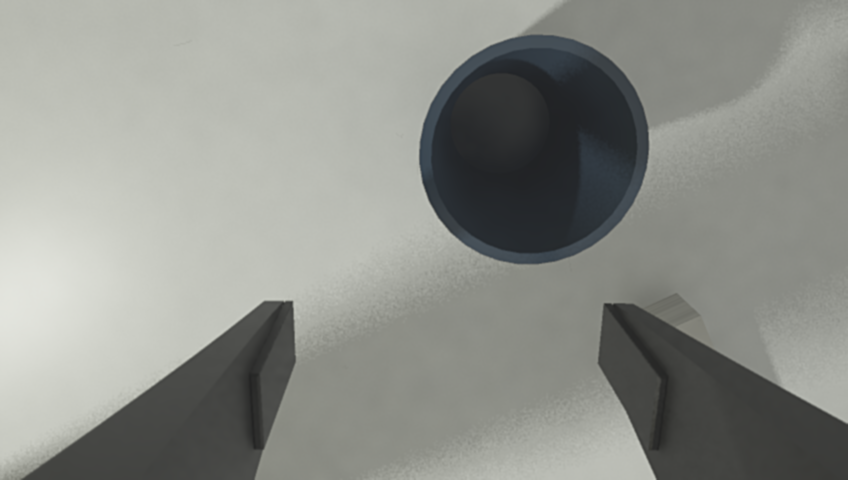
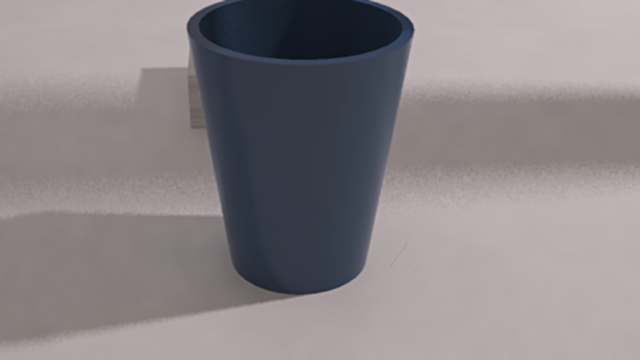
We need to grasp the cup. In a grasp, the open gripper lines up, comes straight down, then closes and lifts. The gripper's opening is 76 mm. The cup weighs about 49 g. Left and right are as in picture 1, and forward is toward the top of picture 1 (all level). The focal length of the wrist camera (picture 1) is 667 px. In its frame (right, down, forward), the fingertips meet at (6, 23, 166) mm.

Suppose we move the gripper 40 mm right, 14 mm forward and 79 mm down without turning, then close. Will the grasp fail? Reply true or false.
true

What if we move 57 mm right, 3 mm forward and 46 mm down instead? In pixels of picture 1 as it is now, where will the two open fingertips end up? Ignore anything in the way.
(502, 259) and (740, 261)

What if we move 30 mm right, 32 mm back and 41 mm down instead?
(415, 369) and (650, 370)
